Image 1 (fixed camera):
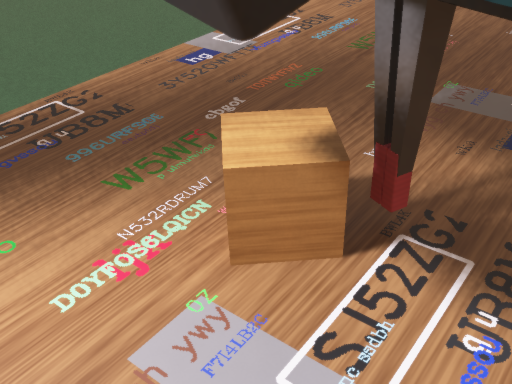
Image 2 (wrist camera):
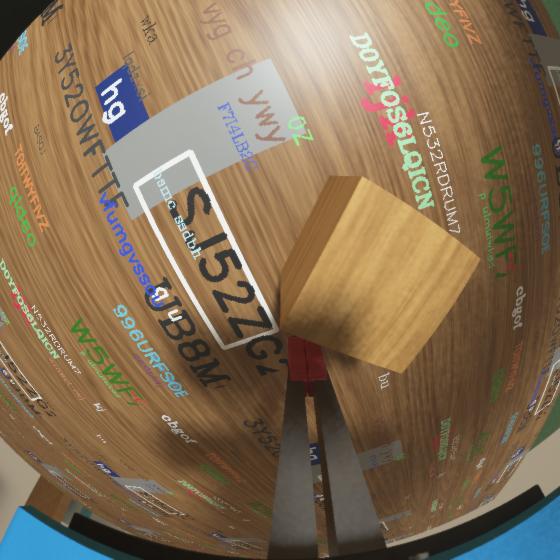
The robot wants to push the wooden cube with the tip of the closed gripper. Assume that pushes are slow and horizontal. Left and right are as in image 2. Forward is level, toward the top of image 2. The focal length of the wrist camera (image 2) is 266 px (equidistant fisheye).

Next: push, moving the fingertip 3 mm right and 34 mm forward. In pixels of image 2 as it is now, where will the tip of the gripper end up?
(312, 280)

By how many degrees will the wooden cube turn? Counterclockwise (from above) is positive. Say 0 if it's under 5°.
-13

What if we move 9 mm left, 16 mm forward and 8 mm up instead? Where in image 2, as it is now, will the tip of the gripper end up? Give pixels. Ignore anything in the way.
(285, 326)

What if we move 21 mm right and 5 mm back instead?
(344, 352)

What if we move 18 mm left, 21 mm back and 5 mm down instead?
(267, 369)
